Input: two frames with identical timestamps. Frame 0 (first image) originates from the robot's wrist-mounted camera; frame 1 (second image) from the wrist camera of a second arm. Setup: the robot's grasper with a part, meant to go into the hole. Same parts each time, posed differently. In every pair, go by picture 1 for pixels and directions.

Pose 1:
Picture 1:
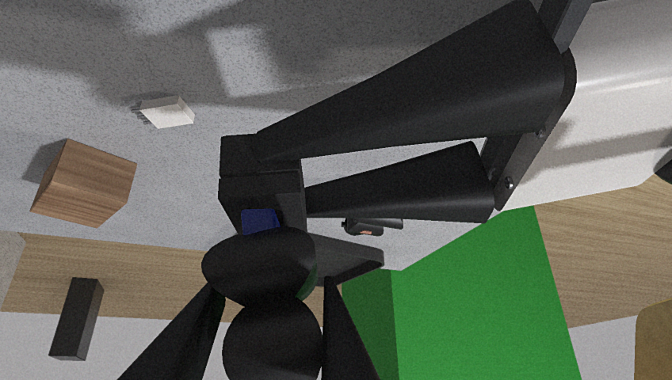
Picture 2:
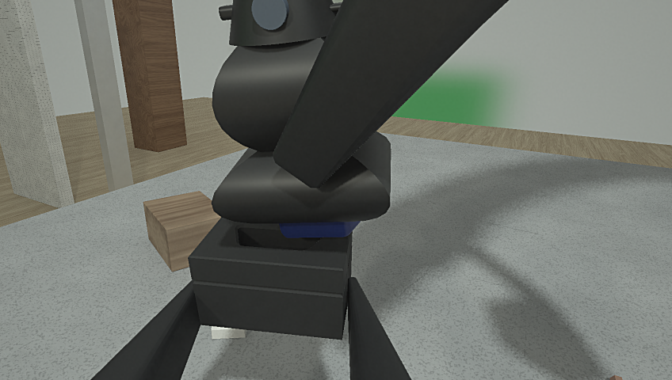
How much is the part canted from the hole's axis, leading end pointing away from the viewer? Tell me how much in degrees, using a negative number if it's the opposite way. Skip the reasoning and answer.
-5.5

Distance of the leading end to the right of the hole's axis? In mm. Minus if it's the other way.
-2.0

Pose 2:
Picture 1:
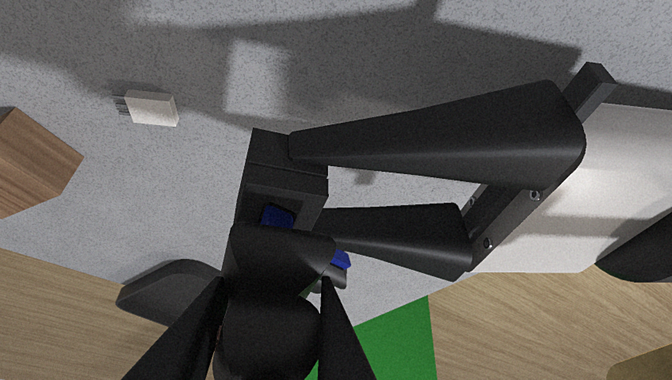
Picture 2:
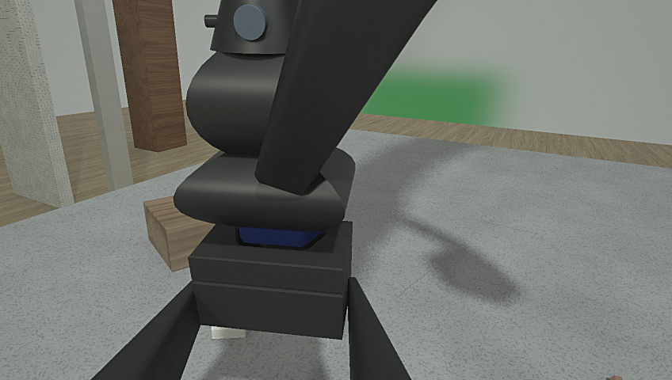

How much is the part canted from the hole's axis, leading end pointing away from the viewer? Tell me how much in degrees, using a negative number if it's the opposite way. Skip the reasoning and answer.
0.0

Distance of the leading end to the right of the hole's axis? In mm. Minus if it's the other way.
-0.2

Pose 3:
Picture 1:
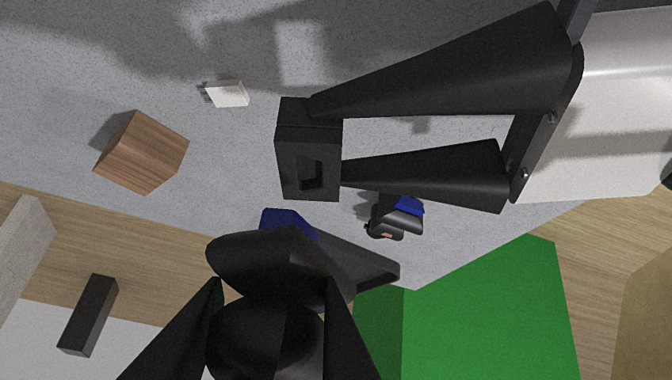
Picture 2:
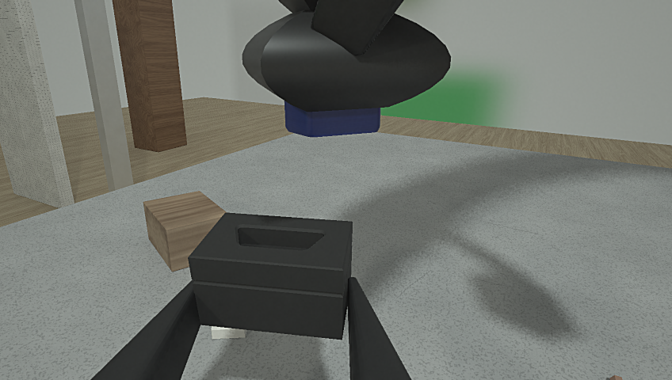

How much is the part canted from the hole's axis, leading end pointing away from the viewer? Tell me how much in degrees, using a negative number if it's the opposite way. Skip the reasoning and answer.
-1.3

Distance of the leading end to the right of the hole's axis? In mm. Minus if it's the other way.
-3.1

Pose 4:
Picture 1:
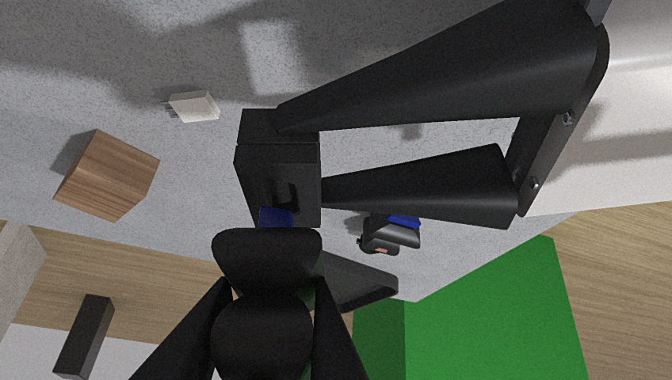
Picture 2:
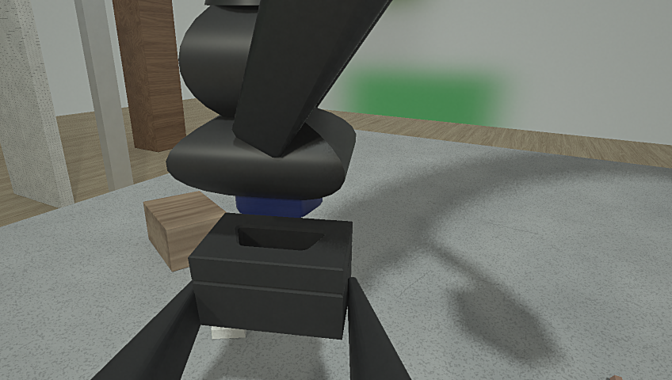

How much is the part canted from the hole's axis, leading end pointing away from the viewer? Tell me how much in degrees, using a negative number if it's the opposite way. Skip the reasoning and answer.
0.0

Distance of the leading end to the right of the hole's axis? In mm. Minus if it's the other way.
0.0

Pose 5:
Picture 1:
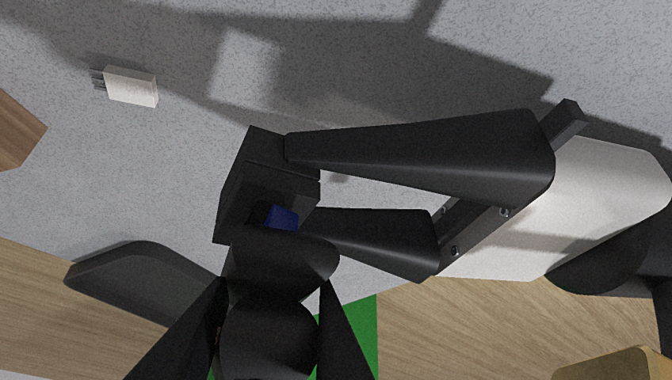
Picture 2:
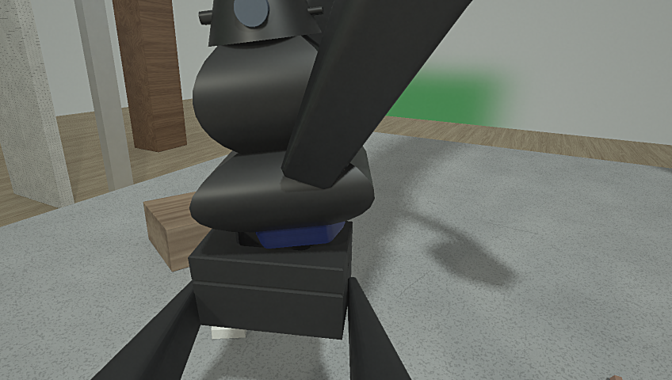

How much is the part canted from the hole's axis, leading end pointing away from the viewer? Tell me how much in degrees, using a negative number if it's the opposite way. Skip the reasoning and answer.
-6.6

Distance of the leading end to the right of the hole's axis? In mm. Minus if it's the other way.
+5.5
